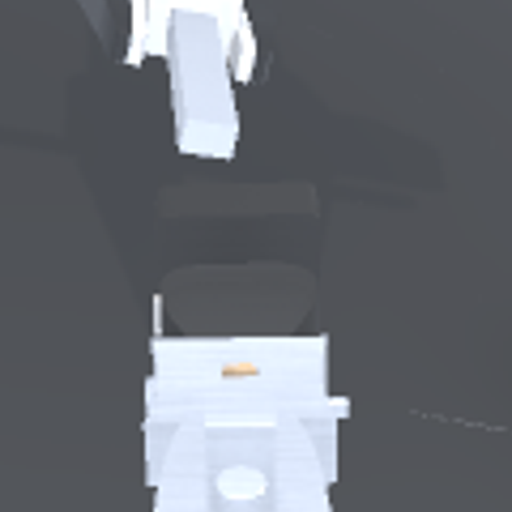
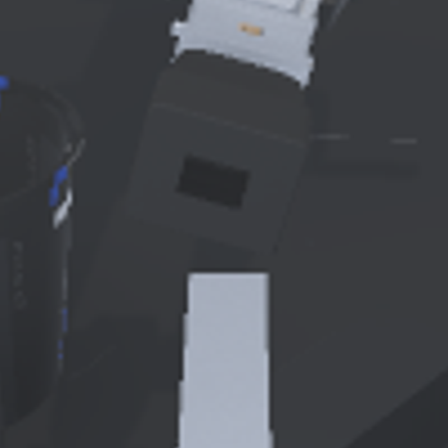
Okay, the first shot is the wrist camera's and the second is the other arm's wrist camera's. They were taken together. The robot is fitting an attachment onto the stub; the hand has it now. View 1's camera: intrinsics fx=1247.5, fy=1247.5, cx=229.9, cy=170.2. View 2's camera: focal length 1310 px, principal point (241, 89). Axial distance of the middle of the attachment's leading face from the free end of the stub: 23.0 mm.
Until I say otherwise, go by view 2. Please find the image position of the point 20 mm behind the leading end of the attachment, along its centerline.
(234, 94)
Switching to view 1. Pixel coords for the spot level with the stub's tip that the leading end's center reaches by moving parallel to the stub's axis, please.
(220, 146)
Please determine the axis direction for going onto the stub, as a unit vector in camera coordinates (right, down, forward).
[-0.09, -0.51, 0.85]
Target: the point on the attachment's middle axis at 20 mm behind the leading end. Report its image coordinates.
(239, 337)
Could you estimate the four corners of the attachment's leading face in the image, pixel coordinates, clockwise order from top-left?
(157, 184), (315, 180), (315, 299), (163, 303)
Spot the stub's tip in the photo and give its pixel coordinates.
(208, 139)
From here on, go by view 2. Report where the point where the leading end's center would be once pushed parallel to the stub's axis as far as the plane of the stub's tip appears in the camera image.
(208, 300)
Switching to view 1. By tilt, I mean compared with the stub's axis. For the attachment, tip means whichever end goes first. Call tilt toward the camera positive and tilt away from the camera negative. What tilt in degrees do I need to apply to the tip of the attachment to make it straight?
+6°
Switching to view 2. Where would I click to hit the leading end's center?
(213, 182)
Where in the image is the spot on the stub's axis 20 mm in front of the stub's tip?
(229, 190)
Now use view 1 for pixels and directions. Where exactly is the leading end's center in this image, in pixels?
(237, 243)
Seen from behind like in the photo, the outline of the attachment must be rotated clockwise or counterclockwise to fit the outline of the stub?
clockwise
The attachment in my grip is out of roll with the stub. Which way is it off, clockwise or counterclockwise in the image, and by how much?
Counterclockwise, by 14°.
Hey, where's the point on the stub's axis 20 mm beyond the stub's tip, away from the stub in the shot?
(222, 222)
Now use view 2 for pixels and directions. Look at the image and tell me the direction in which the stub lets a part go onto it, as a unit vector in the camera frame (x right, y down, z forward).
[0.00, 0.43, -0.90]
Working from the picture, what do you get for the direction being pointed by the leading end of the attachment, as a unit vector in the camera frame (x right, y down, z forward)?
[-0.11, 0.49, -0.87]
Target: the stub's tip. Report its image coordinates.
(227, 294)
